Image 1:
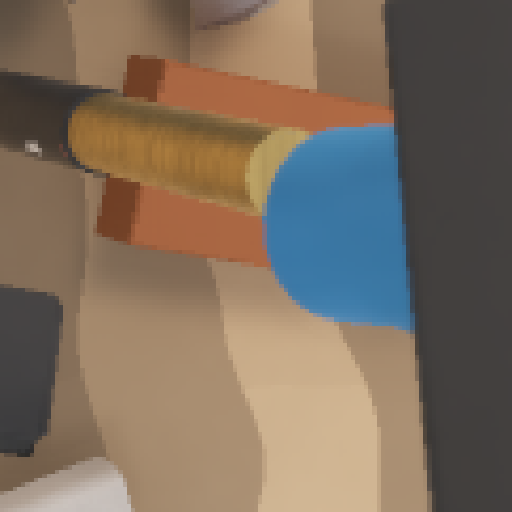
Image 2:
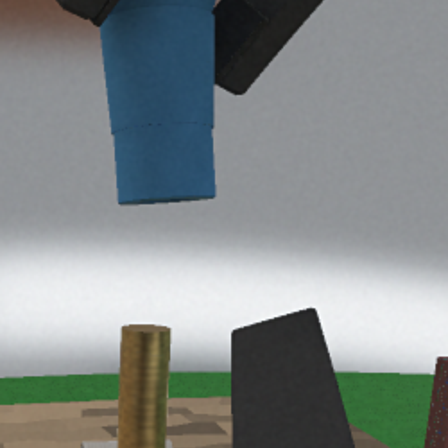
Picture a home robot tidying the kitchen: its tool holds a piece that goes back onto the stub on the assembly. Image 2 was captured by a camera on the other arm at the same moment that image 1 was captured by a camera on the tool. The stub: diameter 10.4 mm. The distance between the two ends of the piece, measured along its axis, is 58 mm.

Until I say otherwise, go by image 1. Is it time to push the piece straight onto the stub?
No. Swing the piece's back end 7° toward the bottom of the picture and 3° nearer to the camera, pivoting on its leading end. Move the piece 3 mm toward the top of the picture and 6 mm further from the camera. Then push it straight on.
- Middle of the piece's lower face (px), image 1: (345, 224)
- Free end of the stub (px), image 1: (288, 175)
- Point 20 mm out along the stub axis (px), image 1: (376, 196)
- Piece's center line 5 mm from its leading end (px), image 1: (373, 225)
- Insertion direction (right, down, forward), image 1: [-0.45, -0.15, 0.88]
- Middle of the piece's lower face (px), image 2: (167, 200)
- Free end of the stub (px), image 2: (146, 328)
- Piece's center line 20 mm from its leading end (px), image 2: (161, 101)
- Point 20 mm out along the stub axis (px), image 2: (151, 232)
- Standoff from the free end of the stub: 27 mm
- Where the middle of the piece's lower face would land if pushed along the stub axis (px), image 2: (159, 333)
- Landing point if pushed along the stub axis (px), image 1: (230, 193)

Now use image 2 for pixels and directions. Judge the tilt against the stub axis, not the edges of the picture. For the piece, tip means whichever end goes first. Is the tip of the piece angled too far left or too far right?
Too far right

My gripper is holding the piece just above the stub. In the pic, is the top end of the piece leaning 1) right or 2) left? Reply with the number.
2
